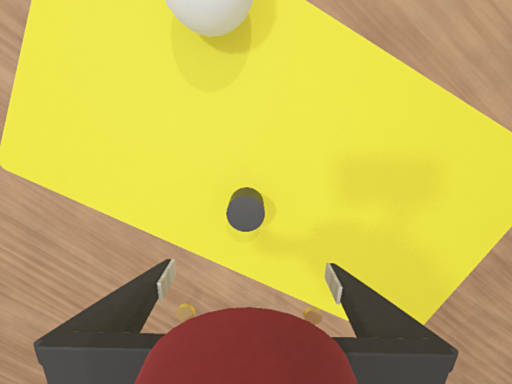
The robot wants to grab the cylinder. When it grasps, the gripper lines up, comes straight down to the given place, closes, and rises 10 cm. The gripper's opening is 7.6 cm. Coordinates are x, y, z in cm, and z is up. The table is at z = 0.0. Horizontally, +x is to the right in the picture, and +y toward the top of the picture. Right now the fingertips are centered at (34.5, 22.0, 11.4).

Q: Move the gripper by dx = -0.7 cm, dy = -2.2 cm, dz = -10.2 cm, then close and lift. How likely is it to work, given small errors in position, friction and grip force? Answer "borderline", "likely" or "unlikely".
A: unlikely

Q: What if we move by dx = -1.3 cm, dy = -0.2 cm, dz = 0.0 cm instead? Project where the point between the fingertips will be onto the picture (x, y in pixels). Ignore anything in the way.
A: (224, 270)

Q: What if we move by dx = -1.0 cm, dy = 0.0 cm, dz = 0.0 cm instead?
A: (231, 268)
